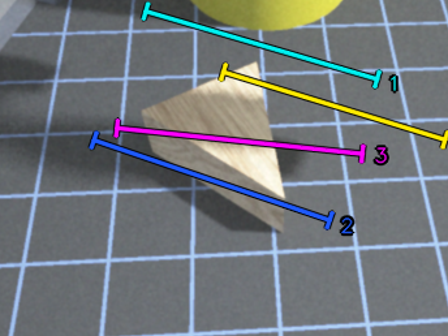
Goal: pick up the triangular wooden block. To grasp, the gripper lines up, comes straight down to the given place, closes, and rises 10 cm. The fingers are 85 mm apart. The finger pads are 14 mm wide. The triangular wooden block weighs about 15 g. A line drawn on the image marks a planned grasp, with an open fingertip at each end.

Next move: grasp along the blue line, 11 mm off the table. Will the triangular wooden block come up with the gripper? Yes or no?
Yes
